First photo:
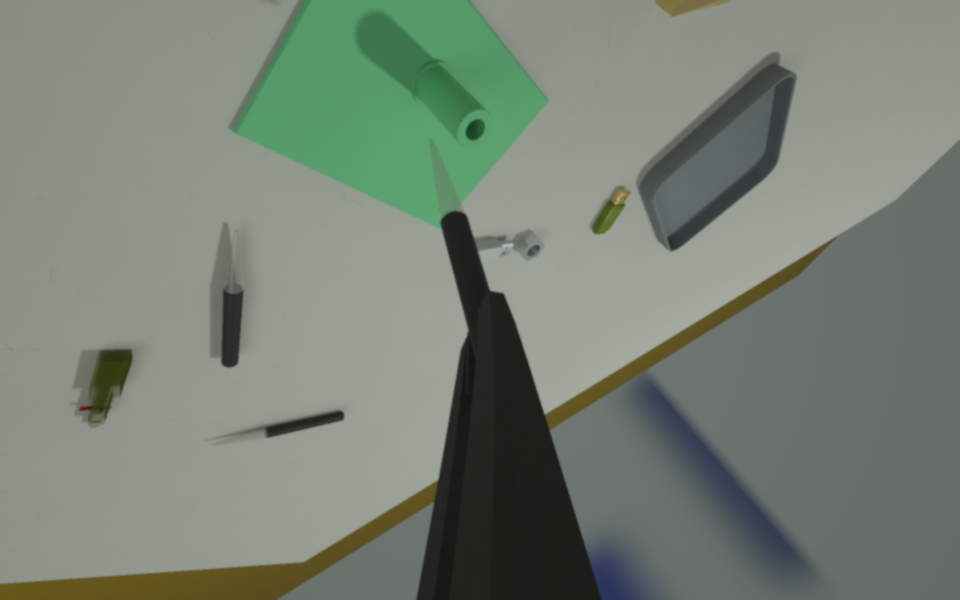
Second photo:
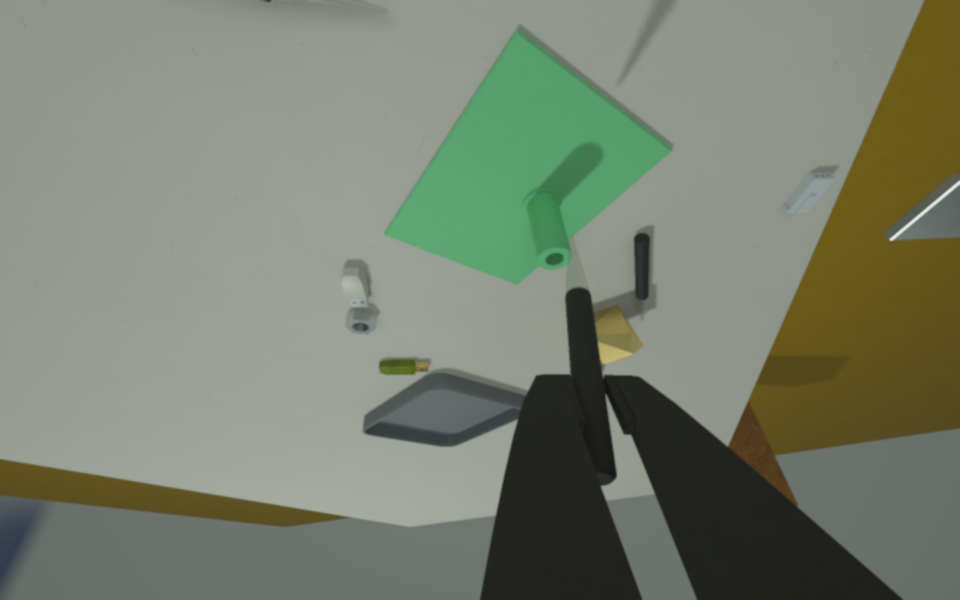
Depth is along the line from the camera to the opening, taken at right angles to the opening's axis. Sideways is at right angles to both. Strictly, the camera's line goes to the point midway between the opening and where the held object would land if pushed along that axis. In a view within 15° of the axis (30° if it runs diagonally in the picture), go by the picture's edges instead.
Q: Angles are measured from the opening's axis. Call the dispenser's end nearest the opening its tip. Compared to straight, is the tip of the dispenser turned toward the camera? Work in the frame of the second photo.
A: No
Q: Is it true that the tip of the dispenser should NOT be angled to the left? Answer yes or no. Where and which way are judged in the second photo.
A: no
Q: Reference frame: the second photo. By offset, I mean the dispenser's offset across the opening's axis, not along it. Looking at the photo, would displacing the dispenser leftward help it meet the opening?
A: Yes
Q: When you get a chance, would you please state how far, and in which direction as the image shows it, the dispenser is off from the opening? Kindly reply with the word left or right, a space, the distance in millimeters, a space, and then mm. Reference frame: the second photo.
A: right 9.6 mm
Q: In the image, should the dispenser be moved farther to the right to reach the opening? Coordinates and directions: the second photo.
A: No
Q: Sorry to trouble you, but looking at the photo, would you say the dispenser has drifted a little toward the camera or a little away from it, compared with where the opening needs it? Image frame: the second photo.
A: toward
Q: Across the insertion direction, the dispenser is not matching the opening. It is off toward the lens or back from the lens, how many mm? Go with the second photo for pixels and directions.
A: Toward the lens, 22.7 mm.
